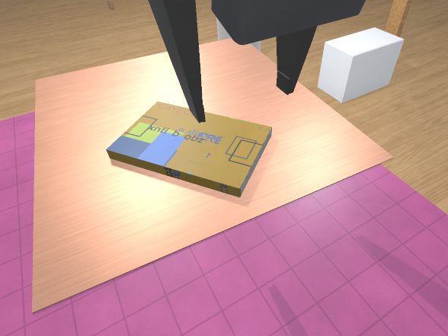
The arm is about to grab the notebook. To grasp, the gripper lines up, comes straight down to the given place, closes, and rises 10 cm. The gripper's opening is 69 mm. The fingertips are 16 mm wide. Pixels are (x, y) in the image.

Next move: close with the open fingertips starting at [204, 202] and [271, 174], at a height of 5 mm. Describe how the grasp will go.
It slips out as the fingers close.
